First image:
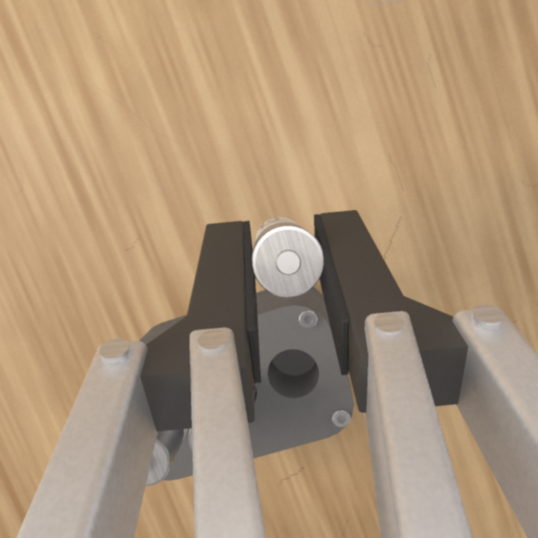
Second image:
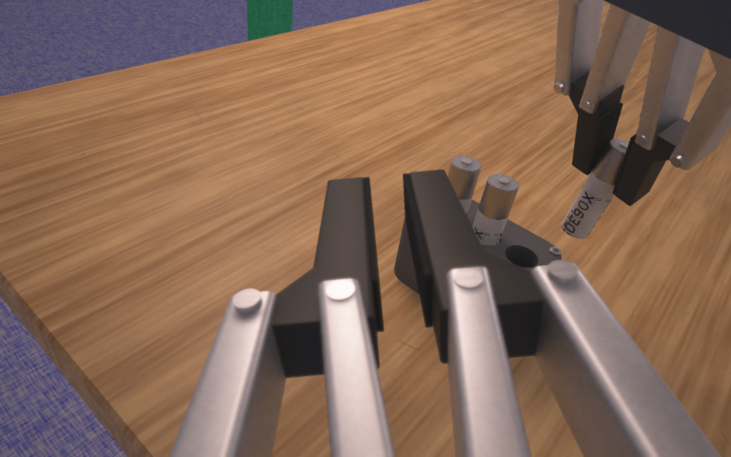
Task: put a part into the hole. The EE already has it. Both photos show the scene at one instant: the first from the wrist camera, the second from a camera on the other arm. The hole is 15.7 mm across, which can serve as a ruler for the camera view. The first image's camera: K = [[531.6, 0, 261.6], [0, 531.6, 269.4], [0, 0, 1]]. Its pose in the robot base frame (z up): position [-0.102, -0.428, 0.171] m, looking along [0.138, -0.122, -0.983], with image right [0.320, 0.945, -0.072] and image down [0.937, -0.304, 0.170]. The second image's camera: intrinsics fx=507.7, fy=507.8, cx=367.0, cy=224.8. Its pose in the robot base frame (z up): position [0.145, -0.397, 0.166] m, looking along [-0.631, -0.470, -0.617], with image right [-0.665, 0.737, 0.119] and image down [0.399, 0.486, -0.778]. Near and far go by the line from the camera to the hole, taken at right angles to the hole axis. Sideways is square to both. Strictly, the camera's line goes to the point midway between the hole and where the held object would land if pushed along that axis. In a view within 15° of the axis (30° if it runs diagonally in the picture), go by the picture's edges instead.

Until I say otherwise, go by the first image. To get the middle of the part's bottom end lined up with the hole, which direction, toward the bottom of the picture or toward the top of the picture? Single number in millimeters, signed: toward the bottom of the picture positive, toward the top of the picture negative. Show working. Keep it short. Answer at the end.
Tip at (279,241), hole at (293,373)
Gap along the axis ≈ 0.7 mm
Pushed straight in, it lands at (279,241)
Its miss has a component of 132.2 px toward the top of the picture
Scale that way ≈ 3.27 px/mm
Offset = 132.2 / 3.27 = 40.4 mm
=> 40.4
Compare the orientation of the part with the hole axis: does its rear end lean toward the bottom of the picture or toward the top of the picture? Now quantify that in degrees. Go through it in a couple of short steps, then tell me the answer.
Tip at (279,241)
50 mm back along its center line: (288,261)
If it were straight, that would be at (269,271)
The difference has a component of 9.6 px toward the top of the picture
At about 5.0 px/mm, that's 9.6 / 5.0 = 1.9 mm
Its rear end leans asin(1.9 / 50) = 2° that way, so its tip points toward the bottom of the picture
=> Up, 2°
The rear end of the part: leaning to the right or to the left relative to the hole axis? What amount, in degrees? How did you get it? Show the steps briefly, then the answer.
Tip at (279,241)
50 mm back along its center line: (288,261)
If it were straight, that would be at (269,271)
The difference has a component of 18.4 px to the right
At about 5.07 px/mm, that's 18.4 / 5.07 = 3.6 mm
Its rear end leans asin(3.6 / 50) = 4° that way, so its tip points to the left
=> Right, 4°
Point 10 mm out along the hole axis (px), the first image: (292,386)
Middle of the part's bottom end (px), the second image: (574,229)
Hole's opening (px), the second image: (521,256)
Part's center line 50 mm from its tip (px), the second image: (625,146)
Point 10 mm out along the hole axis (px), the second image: (528,239)
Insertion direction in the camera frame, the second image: [-0.12, 0.78, 0.62]
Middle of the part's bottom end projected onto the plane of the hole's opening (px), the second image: (574,231)
